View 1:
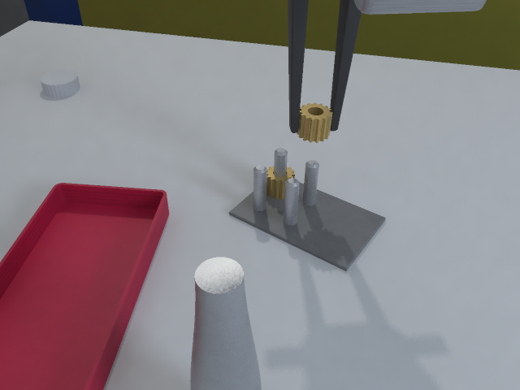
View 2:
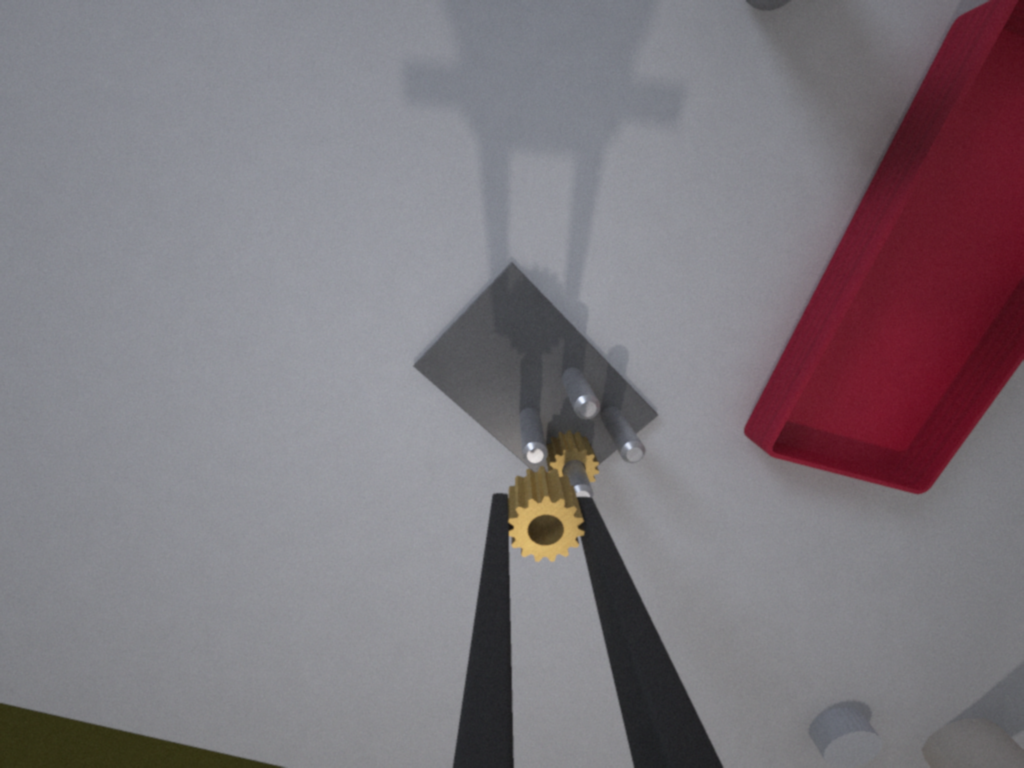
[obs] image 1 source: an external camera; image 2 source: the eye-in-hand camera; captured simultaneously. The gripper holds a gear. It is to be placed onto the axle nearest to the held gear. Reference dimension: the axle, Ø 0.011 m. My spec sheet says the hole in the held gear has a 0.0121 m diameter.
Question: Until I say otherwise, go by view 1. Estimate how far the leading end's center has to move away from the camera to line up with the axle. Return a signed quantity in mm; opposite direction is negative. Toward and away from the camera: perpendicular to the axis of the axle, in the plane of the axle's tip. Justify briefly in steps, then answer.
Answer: View 1: leading end at (313, 133), axle at (312, 162)
View 2: leading end at (541, 496), axle at (535, 455)
Let g be the gap along the axis, d the offset away from view 1's camera, and s the offset to the right in view 1
s ≈ -1.7 mm
In view 1 it looks 22.3 mm out along the axis: 0.82 g + 0.57 d = 22.3
In view 2 it looks 15.4 mm out along the axis: 0.49 g + 0.79 d - 0.38 s = 15.4
Solving: g = 25.0 mm, d = 3.2 mm
Final answer: -3.2
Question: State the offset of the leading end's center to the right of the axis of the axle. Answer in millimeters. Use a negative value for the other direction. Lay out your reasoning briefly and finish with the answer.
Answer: Leading end at (313, 133), axle at (312, 162)
Gap along the axis ≈ 24.8 mm
Pushed straight on, it lands at (310, 159)
Its miss has a component of 2.2 px to the left
Scale that way ≈ 1.24 px/mm
Offset = 2.2 / 1.24 = 1.8 mm
Final answer: -1.8
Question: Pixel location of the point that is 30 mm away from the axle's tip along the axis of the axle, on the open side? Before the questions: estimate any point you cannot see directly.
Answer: (315, 130)
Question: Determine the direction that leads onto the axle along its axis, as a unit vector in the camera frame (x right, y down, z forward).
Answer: [-0.01, 0.78, 0.62]
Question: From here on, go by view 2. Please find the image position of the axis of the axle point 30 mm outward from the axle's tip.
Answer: (540, 496)
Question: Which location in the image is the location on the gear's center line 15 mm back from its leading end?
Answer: (544, 520)
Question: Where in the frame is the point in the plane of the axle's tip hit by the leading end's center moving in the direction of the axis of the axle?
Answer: (536, 463)
